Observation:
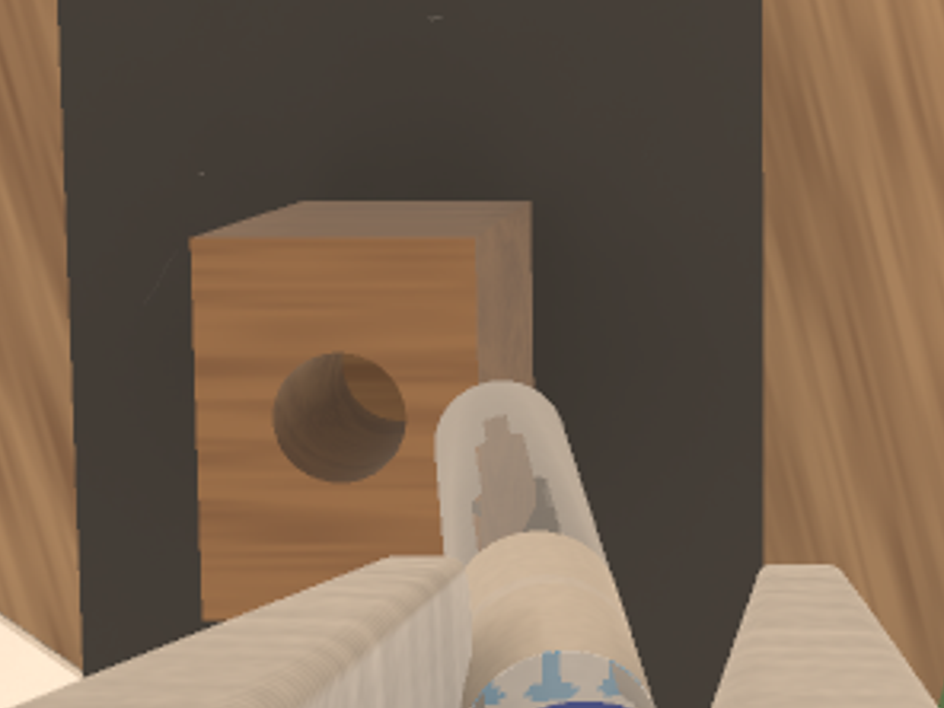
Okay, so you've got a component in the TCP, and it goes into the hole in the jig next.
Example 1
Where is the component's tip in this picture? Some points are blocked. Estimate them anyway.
[499, 439]
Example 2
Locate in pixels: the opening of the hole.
[339, 418]
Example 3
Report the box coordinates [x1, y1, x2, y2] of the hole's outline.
[273, 353, 405, 482]
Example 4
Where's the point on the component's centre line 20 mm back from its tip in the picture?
[517, 530]
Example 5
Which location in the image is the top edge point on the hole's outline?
[337, 352]
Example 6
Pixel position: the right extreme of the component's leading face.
[557, 436]
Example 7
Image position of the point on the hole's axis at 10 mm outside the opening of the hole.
[315, 439]
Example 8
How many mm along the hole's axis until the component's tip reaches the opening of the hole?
Hard to tell when looking along the axis: probably 26 to 45 mm. A side view would settle it.
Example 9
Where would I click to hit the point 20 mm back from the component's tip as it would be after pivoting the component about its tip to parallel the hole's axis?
[457, 504]
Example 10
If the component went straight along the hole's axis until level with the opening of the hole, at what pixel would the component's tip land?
[555, 353]
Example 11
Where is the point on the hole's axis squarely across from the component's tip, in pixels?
[221, 522]
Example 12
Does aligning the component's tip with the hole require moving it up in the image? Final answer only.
No
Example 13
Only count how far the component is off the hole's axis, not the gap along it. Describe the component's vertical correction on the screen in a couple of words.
Move it down
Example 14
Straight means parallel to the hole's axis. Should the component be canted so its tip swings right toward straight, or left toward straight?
Right
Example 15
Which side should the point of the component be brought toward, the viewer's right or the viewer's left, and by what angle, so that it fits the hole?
The viewer's right, 10°
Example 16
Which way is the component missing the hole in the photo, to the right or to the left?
It's missing it to the right.
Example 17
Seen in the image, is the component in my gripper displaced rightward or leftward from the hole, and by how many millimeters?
Rightward, 18 mm
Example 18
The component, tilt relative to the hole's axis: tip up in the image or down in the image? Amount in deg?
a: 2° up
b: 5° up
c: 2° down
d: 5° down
b
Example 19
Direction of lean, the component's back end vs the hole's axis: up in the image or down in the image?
Down
